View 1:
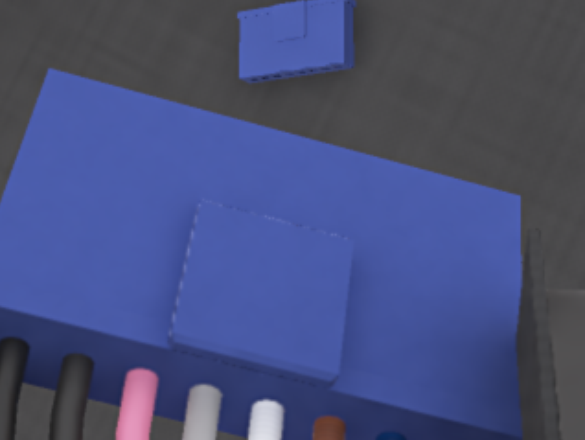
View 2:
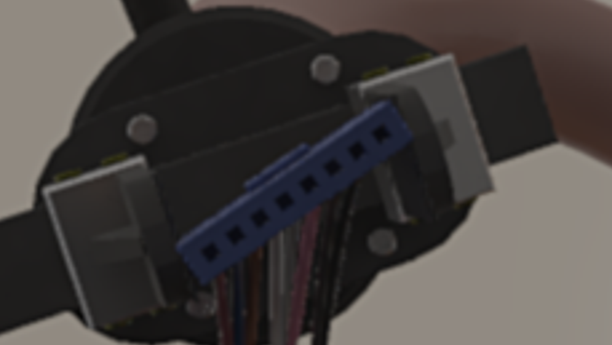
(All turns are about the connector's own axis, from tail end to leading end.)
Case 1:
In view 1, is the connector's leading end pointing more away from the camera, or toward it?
Away

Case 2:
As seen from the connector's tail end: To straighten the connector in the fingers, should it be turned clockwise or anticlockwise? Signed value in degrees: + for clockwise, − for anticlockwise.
-16
